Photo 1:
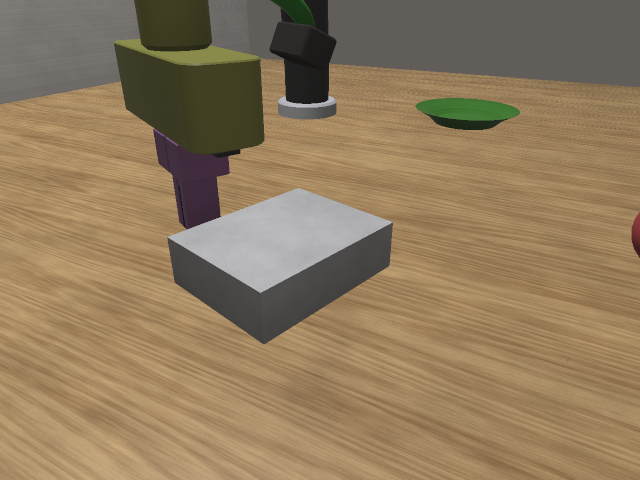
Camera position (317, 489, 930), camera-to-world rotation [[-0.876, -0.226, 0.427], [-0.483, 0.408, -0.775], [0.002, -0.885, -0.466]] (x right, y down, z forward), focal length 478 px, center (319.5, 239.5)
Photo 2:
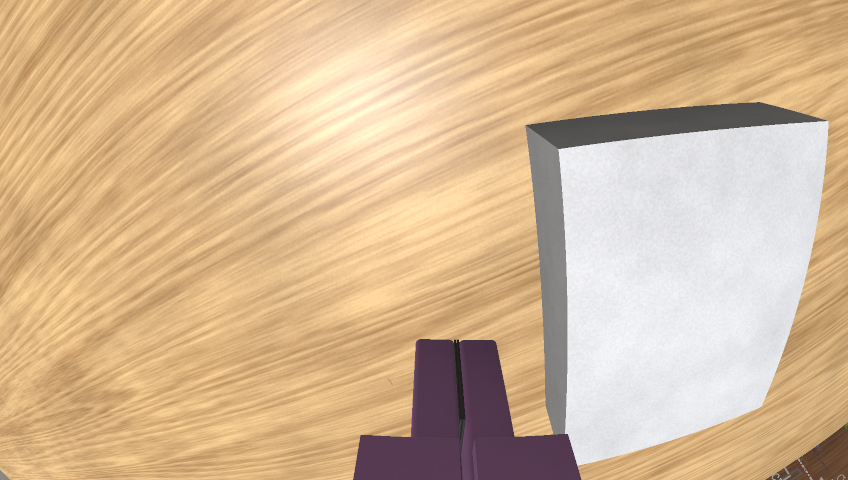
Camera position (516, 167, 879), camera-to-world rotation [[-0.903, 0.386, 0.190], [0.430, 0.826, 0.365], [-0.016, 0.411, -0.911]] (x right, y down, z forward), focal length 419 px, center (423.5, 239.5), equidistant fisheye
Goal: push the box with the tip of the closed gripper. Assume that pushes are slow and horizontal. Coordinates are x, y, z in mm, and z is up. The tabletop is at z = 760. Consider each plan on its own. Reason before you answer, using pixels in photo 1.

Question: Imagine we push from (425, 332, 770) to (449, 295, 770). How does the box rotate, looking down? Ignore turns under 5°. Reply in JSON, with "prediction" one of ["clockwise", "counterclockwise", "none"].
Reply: Center of mass: (284, 252)
Path: (283, 344) to (283, 295)
Looking along the push, its line passes 1 mm left of the center of mass.
The fingertip meets that side 43° from head-on, so it slides along it, and the force ends up left of the center of mass.
That turns it clockwise.
Answer: {"prediction": "clockwise"}

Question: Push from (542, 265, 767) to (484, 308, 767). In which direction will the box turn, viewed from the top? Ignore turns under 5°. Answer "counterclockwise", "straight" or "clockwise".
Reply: Center of mass: (284, 252)
Path: (198, 243) to (222, 295)
Looking along the push, its line passes 46 mm right of the center of mass.
Pushing on the right turns it counterclockwise.
Answer: counterclockwise
